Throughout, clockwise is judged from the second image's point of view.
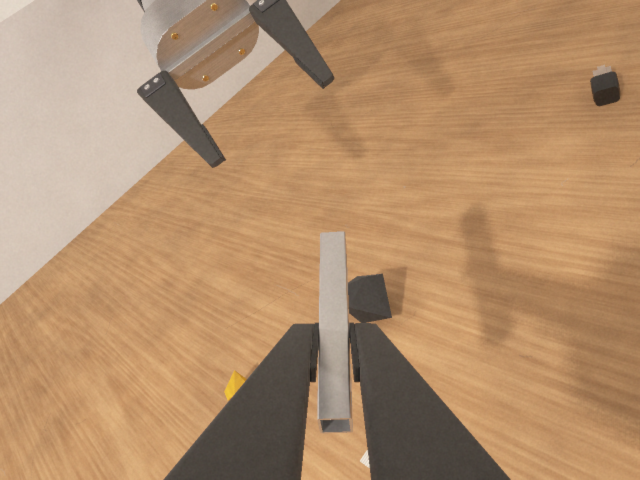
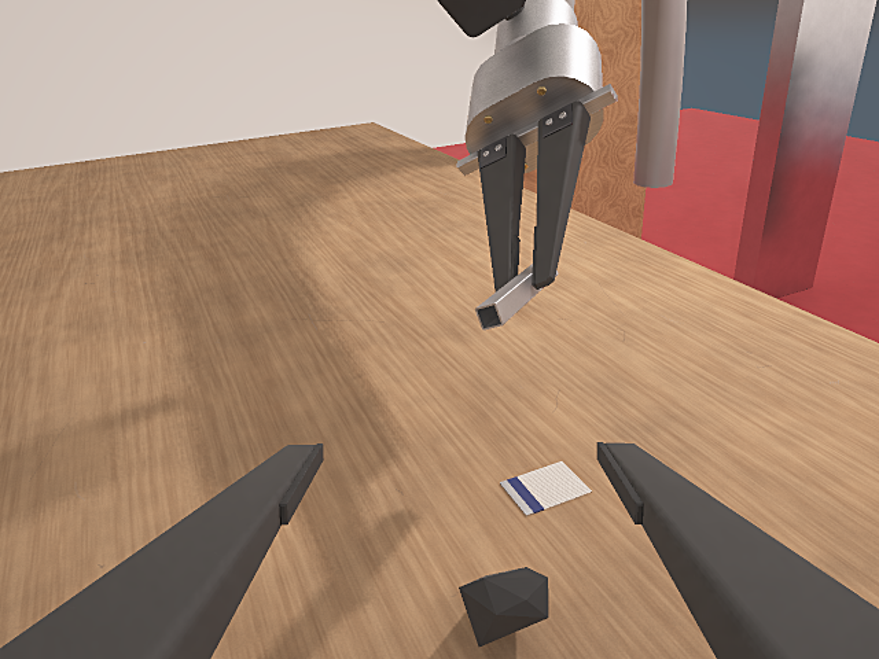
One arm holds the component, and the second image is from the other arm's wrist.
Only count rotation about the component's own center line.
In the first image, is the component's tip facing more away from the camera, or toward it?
away
